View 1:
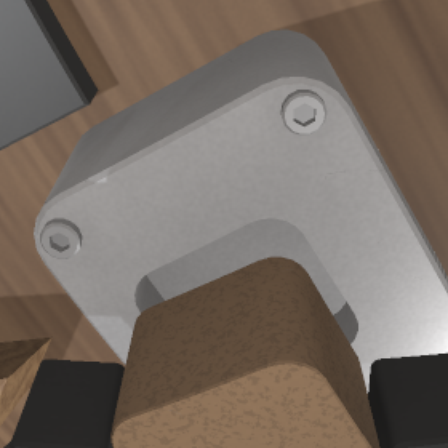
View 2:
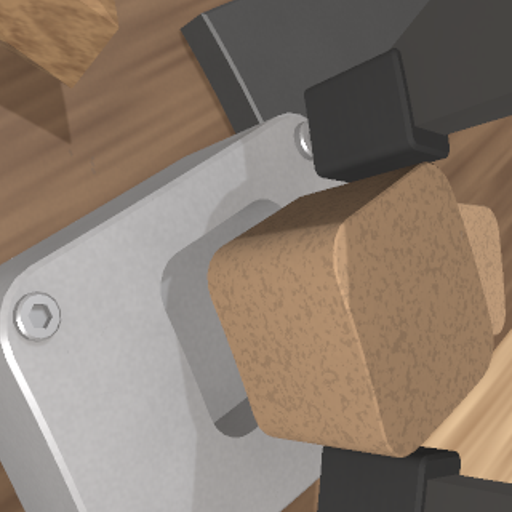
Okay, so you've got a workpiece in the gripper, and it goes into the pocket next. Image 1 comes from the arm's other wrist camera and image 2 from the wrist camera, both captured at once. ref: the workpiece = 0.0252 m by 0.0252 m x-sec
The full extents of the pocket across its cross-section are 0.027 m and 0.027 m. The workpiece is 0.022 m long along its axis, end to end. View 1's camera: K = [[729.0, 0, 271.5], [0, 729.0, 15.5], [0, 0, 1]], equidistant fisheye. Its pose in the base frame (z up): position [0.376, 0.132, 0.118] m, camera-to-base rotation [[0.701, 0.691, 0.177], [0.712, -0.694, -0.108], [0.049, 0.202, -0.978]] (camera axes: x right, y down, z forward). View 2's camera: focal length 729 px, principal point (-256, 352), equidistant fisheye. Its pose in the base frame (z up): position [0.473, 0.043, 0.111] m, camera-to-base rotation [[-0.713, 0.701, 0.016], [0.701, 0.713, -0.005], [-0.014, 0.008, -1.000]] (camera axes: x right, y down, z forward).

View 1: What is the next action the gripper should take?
Roll the workpiece 2° anticlockwise, as seen from its rear end. Then guide it straight in.
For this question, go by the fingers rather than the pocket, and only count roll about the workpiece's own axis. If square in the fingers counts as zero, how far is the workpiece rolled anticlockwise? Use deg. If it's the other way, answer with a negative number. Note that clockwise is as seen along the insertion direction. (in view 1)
+27
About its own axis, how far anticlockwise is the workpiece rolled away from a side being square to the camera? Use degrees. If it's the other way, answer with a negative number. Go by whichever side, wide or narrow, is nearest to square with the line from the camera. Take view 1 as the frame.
+27
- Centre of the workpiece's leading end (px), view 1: (249, 351)
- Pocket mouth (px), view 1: (248, 315)
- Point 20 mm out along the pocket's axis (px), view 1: (251, 405)
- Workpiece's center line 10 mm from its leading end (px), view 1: (250, 398)
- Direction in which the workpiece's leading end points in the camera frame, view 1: [-0.04, -0.19, 0.98]
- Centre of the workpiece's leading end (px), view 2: (296, 313)
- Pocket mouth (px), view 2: (255, 316)
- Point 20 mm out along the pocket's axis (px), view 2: (355, 310)
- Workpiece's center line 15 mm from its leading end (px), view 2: (380, 307)
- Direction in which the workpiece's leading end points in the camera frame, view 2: [0.00, 0.00, 1.00]
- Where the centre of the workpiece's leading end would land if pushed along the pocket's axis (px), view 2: (256, 315)
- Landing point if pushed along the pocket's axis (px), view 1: (247, 315)
